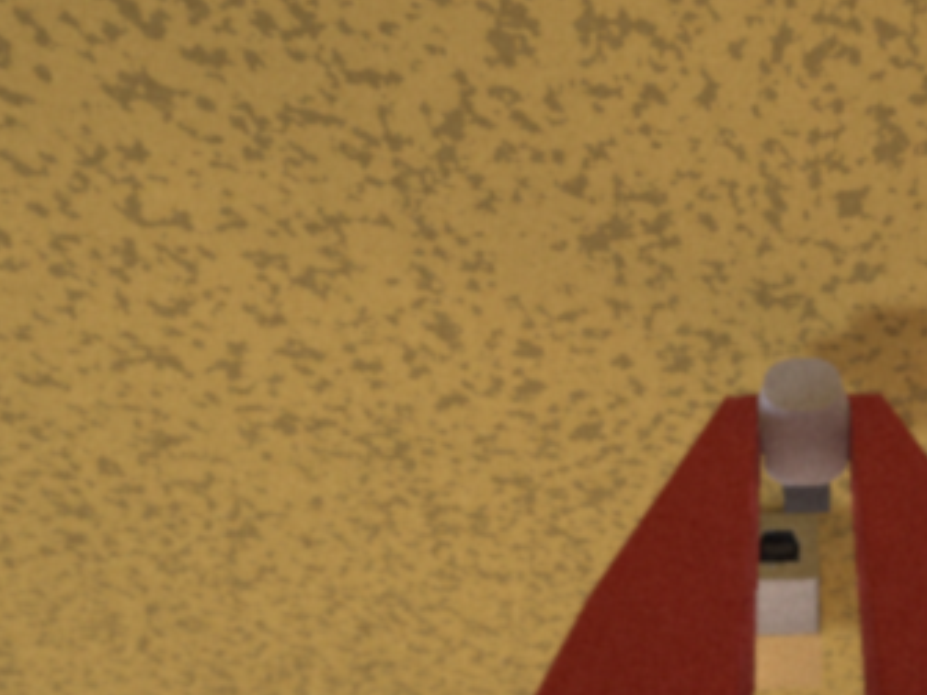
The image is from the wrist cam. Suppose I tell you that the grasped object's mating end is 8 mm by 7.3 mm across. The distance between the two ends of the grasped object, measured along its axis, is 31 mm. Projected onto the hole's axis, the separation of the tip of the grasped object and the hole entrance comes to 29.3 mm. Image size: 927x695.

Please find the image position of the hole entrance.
[778, 546]
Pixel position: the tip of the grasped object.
[807, 496]
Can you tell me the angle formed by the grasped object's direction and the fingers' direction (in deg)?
72
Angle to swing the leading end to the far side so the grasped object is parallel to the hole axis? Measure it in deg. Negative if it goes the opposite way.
-1
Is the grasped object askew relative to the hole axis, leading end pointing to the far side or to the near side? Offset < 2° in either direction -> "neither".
neither
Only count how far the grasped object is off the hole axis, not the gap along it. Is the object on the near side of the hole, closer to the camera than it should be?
Yes
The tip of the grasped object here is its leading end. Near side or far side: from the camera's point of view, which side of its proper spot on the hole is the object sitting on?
Near side
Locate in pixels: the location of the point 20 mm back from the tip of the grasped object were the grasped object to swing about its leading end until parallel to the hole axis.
[806, 425]
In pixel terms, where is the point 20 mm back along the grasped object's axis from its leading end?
[804, 427]
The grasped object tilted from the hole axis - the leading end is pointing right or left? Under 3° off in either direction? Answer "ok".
ok
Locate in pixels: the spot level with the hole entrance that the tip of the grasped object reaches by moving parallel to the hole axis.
[808, 579]
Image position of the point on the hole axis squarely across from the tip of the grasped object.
[772, 461]
